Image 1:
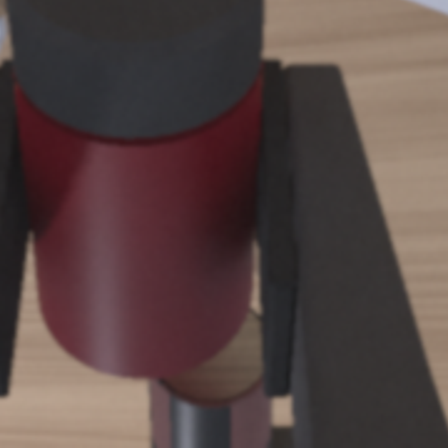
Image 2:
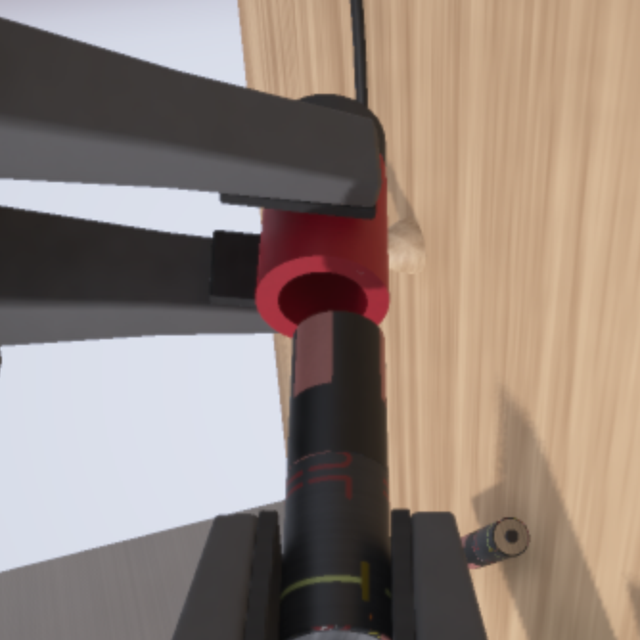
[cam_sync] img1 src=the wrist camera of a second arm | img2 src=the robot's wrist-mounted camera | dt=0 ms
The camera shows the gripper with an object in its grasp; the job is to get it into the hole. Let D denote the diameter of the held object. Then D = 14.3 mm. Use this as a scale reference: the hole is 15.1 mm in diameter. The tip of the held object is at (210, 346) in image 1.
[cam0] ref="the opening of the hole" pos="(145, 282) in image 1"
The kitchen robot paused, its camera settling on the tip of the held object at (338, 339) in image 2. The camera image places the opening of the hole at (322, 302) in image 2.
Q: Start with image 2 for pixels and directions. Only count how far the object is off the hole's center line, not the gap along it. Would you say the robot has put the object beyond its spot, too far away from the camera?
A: No
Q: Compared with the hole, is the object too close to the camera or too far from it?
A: Too close
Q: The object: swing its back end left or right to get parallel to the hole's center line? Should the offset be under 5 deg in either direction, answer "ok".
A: ok
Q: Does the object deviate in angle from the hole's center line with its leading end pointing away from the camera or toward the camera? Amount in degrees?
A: 0 deg
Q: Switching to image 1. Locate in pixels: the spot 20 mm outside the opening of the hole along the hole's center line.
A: (149, 397)
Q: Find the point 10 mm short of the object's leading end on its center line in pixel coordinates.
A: (211, 400)
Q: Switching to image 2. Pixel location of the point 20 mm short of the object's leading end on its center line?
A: (337, 448)
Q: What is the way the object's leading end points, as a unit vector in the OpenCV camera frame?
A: [-0.03, -0.79, 0.61]
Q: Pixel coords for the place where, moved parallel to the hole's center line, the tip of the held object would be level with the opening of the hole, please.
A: (339, 276)
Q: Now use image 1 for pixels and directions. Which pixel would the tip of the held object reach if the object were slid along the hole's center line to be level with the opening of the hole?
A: (211, 268)
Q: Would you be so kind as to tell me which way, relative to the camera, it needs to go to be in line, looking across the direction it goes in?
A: Toward the camera
